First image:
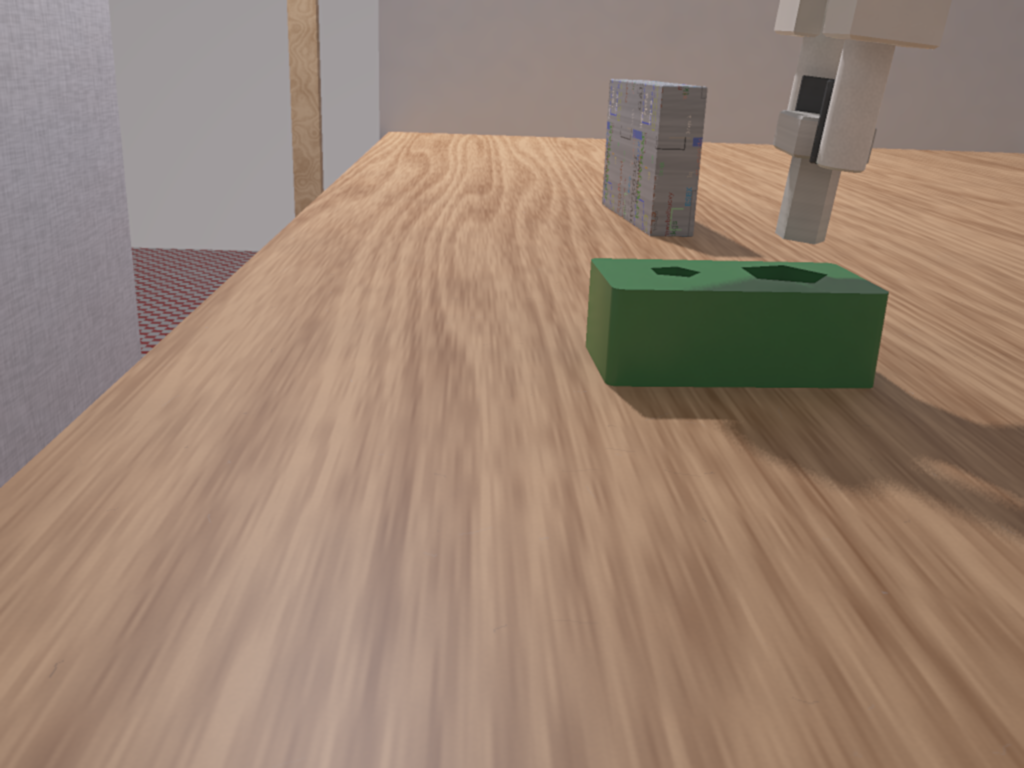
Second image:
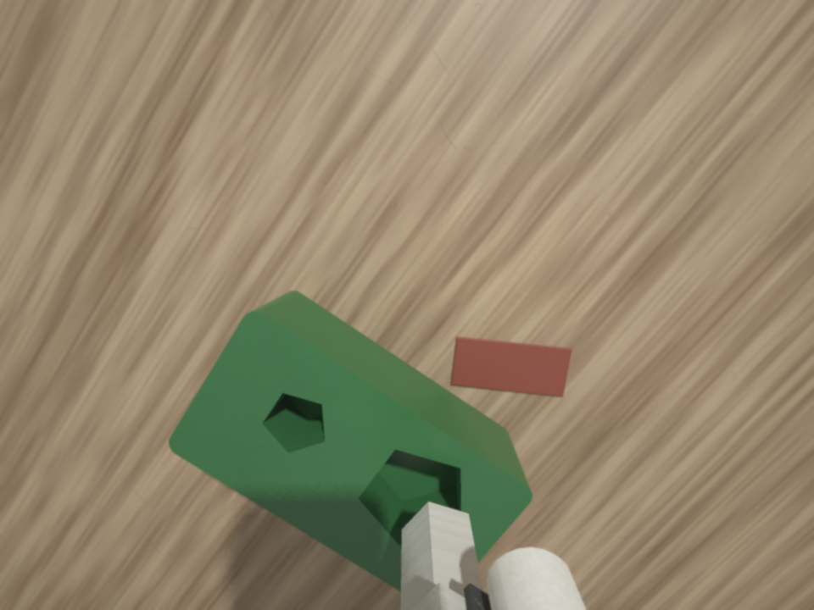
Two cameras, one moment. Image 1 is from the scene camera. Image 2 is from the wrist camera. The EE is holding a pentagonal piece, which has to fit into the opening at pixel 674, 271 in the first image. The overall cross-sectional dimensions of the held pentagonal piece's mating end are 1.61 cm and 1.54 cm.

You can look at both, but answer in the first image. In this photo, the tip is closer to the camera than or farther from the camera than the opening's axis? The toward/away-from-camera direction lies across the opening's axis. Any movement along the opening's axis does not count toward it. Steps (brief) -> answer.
The first image: tip at [799, 238], opening at [674, 271]
The second image: tip at [437, 530], opening at [296, 423]
Let g be the gap along the axis, d the offset away from the first image's camera, and s the offset to the right in the first image
s ≈ 38.5 mm
In the first image it looks 13.8 mm out along the axis: 0.98 g + 0.2 d - 0.01 s = 13.8
In the second image it looks 4.2 mm out along the axis: 0.53 g - 0.8 d + 0.29 s = 4.2
Solving: g = 11.2 mm, d = 16.1 mm
Answer: farther
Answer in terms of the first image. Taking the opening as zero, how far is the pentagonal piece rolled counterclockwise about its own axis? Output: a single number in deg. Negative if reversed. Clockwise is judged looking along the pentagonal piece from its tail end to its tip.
-4
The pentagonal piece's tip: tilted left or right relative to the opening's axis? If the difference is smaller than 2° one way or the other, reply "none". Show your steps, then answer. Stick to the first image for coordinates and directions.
Tip at [799, 238]
20 mm back along its center line: [813, 177]
If it were straight, that would be at [807, 176]
The difference has a component of 5.8 px right
At about 3.22 px/mm, that's 5.8 / 3.22 = 1.8 mm
Its tail end leans asin(1.8 / 20) = 5° that way, so its tip points left
Answer: left
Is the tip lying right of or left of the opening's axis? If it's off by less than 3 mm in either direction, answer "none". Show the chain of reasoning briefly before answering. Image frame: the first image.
Tip at [799, 238], opening at [674, 271]
Gap along the axis ≈ 11.2 mm
Pushed straight in, it lands at [795, 271]
Its miss has a component of 119.4 px right
Scale that way ≈ 3.1 px/mm
Offset = 119.4 / 3.1 = 38.5 mm
Answer: right
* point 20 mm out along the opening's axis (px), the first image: [680, 210]
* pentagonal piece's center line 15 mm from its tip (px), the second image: [443, 589]
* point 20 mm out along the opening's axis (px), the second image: [267, 468]
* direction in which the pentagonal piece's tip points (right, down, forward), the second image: [0.00, -0.28, 0.96]
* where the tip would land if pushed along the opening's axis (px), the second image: [436, 499]
